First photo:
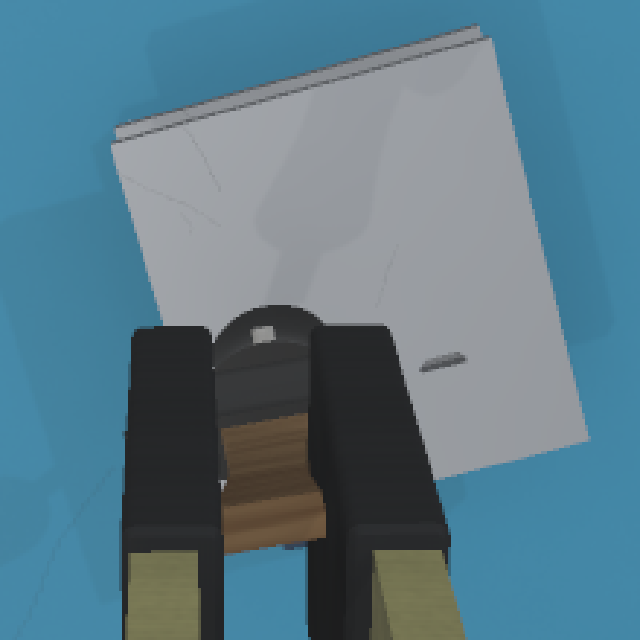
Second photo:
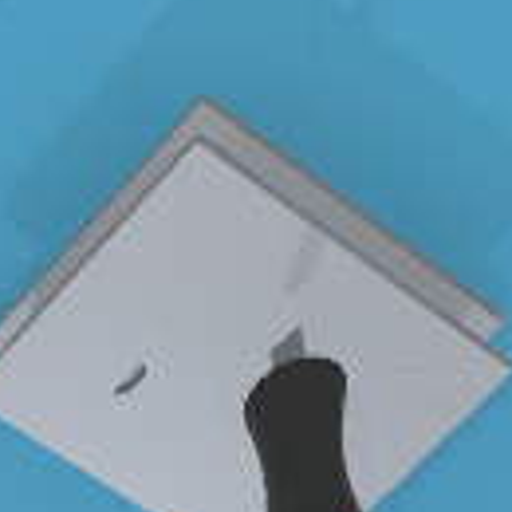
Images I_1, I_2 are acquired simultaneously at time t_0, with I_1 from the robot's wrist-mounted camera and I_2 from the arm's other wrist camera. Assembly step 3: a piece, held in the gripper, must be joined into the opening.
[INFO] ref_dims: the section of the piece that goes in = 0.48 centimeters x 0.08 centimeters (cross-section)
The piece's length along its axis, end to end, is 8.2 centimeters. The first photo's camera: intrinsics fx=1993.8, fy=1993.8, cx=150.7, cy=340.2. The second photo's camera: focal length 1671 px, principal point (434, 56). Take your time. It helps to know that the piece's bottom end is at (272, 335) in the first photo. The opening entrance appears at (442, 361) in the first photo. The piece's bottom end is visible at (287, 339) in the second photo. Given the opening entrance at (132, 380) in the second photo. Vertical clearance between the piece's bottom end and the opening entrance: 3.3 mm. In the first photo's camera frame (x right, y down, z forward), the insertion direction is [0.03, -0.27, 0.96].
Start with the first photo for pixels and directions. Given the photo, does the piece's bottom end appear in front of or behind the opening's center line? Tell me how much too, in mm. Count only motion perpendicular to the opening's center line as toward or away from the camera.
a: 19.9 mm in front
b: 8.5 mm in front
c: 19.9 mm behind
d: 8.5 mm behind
b

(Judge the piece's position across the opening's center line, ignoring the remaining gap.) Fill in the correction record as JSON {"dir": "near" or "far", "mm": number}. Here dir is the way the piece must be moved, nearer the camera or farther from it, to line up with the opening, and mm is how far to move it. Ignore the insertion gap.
{"dir": "far", "mm": 8.5}

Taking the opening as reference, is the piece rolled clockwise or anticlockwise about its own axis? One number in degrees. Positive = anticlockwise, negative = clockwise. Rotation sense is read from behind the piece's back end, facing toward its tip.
-5

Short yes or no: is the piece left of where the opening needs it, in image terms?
Yes

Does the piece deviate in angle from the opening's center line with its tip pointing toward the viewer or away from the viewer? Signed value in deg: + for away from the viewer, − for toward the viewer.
7

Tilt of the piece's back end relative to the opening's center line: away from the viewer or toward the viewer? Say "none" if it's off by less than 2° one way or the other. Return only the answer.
Toward
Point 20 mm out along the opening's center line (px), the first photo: (463, 417)
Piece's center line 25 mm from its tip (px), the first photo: (271, 375)
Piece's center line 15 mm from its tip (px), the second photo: (299, 428)
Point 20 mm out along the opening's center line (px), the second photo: (113, 491)
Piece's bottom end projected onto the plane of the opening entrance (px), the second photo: (288, 323)
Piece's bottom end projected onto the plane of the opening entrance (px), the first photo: (271, 327)

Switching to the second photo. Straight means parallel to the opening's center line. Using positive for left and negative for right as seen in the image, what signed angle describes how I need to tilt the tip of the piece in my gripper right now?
-6°

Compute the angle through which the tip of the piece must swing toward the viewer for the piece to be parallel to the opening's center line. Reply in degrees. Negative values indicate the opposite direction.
-4

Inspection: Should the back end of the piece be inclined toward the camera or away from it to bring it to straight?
The back end should be inclined 4° toward the camera.
